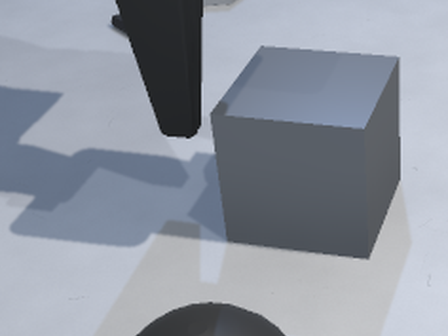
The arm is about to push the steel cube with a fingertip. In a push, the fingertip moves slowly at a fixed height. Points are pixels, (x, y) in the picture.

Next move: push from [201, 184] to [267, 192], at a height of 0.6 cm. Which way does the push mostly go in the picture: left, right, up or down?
right

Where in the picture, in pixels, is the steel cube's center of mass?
[313, 149]

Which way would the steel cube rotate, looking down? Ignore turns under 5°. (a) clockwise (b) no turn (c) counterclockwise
b
